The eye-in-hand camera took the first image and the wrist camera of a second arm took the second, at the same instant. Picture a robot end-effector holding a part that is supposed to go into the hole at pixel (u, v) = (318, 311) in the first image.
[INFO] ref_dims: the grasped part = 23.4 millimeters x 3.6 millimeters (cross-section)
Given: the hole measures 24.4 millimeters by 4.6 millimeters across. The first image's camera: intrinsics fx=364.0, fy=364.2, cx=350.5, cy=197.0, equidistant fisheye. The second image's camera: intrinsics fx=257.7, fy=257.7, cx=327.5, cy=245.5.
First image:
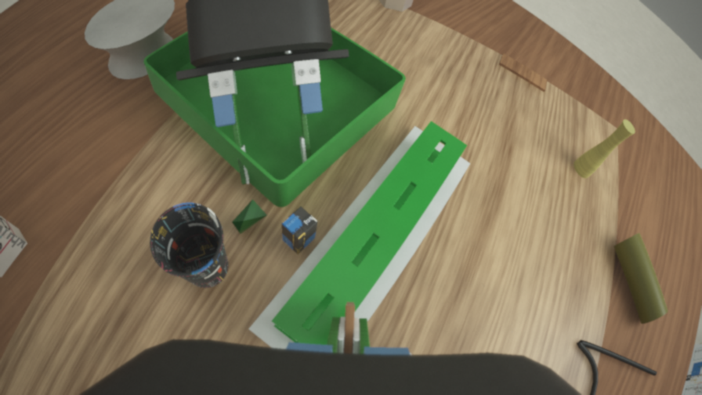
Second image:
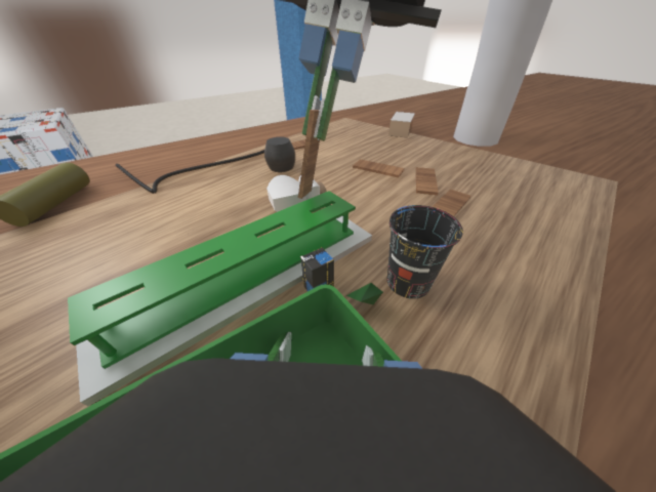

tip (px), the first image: (349, 322)
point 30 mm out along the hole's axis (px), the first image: (322, 302)
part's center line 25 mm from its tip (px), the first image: (349, 326)
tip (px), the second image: (305, 194)
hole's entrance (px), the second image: (322, 206)
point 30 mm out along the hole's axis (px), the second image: (321, 172)
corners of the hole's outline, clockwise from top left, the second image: (308, 210), (332, 200), (335, 202), (312, 213)
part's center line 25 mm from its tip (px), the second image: (309, 164)
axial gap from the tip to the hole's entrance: 5.3 mm
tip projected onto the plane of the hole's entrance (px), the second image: (305, 199)
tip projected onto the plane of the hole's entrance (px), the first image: (348, 323)
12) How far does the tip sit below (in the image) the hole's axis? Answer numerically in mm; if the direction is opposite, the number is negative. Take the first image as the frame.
6.7
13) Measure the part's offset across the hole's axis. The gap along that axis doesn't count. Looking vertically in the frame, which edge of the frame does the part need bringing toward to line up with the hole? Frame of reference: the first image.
The top edge
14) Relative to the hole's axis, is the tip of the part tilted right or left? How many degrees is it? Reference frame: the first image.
8 deg right
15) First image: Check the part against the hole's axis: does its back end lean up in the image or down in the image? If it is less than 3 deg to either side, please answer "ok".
down
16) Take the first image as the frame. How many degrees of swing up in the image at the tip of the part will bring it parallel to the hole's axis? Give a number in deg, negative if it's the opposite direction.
-12
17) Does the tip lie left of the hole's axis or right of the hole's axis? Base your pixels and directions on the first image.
right
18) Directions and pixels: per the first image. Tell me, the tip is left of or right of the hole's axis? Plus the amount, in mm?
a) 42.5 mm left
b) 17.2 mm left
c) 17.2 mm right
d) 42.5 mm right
c
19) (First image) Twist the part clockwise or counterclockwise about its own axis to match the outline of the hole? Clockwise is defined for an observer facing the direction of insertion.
clockwise
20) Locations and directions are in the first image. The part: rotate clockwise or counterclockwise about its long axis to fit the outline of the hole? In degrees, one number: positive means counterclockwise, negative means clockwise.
-34
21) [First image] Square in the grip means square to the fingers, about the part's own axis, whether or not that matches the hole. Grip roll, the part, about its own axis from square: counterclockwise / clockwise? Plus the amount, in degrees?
0 deg
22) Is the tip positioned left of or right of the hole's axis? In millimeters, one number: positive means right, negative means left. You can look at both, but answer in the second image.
-14.0
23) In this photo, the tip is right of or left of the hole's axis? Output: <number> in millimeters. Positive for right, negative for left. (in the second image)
-14.0
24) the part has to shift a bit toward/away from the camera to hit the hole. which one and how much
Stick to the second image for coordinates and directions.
toward, 12.1 mm
